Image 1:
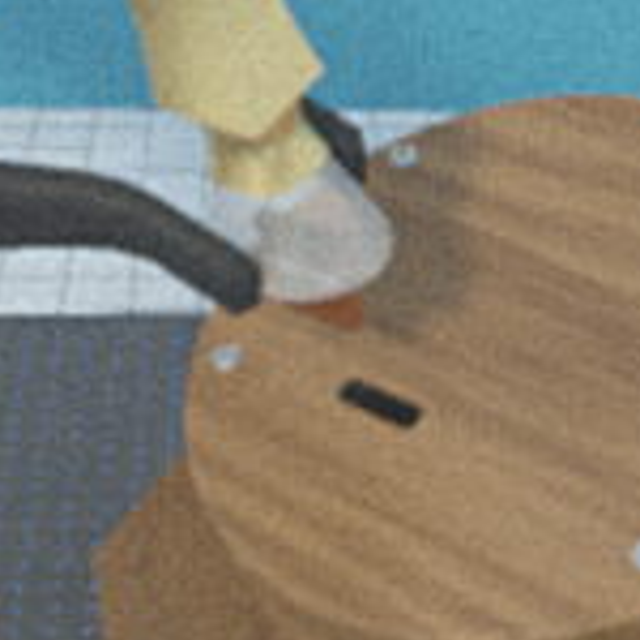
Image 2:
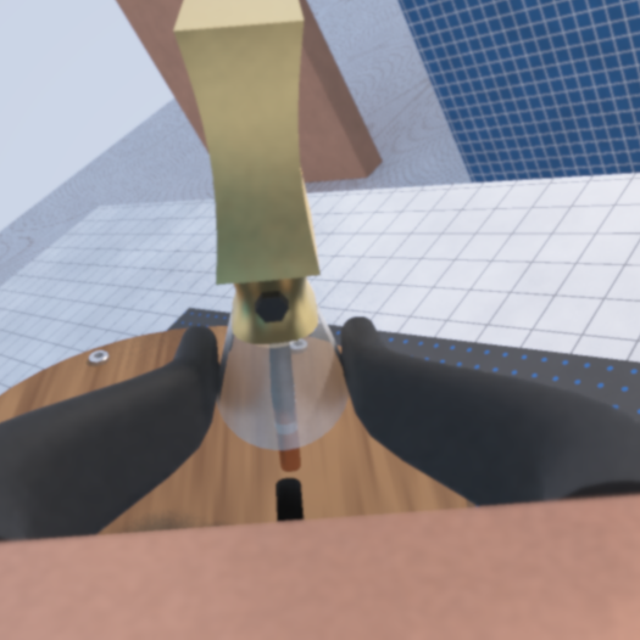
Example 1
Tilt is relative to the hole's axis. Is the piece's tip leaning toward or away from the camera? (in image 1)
It's leaning toward the camera.
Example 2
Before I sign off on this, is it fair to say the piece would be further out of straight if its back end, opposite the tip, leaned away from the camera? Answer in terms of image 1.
Yes
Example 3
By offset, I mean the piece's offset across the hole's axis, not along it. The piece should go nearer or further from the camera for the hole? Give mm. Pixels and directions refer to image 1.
Nearer, 2.7 mm.
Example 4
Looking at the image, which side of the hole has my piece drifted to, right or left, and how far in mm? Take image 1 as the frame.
Left, 2.7 mm
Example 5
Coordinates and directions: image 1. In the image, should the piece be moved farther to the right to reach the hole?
Yes
